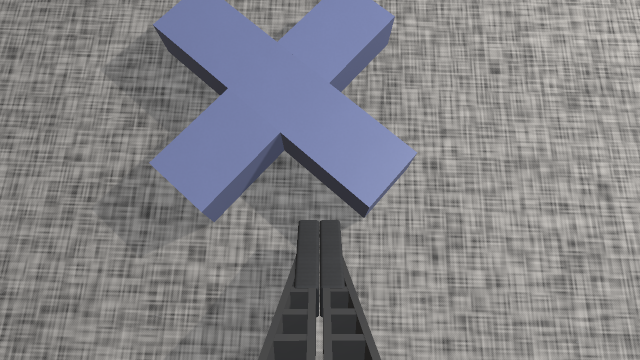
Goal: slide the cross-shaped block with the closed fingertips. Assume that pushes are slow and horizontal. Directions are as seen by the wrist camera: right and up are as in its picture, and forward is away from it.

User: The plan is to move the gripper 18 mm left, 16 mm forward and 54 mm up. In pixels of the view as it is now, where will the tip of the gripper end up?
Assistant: (275, 95)

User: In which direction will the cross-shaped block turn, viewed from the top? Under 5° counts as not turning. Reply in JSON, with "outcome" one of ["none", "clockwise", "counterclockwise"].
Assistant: {"outcome": "none"}

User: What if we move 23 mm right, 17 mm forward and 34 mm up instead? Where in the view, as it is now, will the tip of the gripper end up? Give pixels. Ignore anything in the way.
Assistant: (376, 143)
